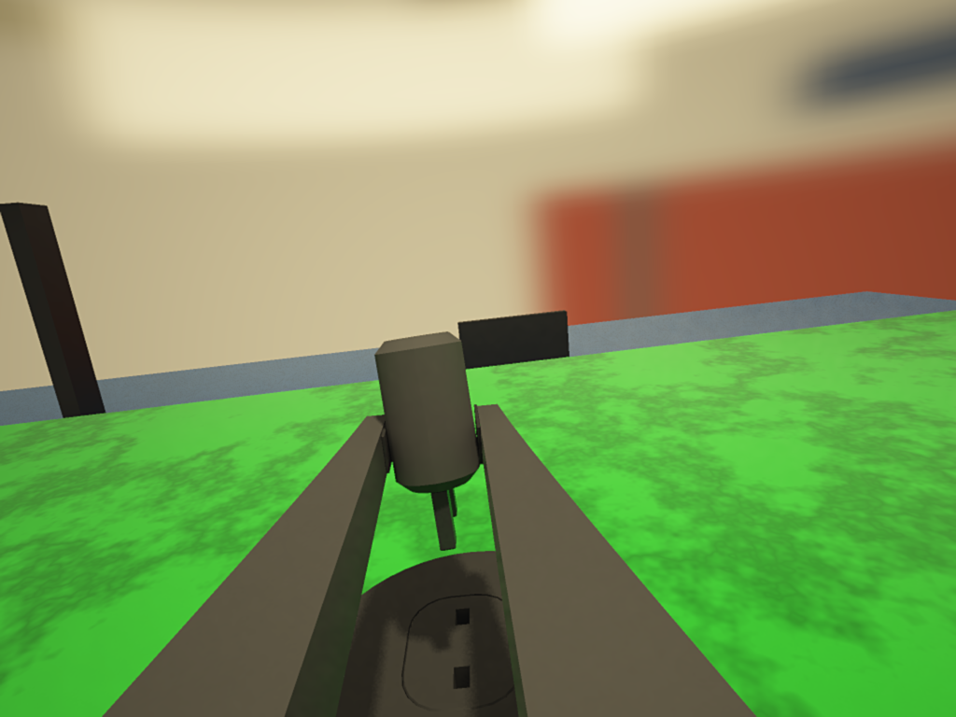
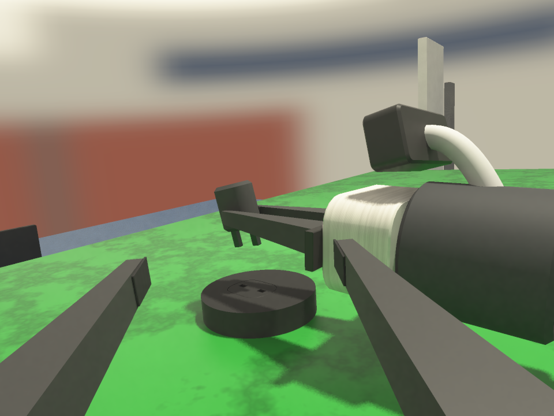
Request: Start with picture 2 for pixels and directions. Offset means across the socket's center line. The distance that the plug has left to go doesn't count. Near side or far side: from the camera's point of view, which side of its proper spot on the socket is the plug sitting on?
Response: Far side

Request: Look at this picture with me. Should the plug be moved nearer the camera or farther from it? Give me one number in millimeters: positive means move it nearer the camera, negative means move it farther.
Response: +1.1 mm

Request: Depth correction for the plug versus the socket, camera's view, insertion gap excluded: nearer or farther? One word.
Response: nearer

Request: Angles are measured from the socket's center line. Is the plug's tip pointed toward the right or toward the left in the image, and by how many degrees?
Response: Toward the right, 10°

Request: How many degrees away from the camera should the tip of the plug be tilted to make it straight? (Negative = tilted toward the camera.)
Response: 5°
